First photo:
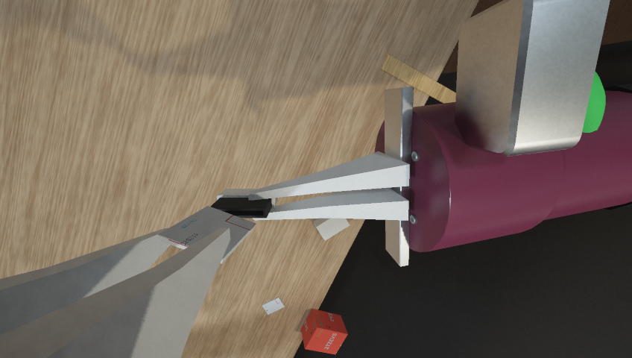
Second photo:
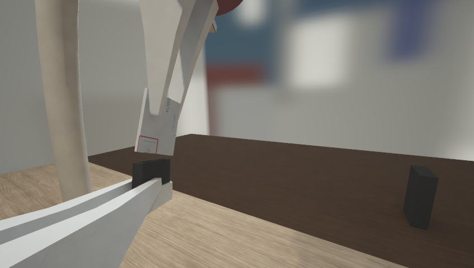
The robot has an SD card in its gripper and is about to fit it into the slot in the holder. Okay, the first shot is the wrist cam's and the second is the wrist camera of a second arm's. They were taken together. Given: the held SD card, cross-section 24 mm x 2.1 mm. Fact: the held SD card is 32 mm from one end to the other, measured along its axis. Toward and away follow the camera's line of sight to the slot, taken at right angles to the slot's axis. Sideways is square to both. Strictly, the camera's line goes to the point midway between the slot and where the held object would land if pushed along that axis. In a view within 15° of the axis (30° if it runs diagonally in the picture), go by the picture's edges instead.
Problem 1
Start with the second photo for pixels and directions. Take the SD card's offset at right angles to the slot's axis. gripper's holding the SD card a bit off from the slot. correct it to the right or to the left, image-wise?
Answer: to the left
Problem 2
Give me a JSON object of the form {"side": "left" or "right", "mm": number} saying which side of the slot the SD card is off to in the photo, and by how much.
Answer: {"side": "right", "mm": 0.8}
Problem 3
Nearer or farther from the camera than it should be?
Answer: farther
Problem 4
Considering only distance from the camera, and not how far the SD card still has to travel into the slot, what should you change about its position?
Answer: Move it closer to the camera
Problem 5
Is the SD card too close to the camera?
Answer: No.
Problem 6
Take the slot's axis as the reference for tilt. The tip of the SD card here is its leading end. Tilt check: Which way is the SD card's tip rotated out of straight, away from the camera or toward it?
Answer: The tip is rotated 3.2° toward the camera.
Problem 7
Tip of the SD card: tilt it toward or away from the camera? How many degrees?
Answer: Away, 3.2°
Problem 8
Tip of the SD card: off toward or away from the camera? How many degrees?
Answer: Toward, 3.2°
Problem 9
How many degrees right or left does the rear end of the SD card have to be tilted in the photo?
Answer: 7.0° left.
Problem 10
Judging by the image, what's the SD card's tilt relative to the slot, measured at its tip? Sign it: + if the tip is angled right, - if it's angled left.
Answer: -7.0°
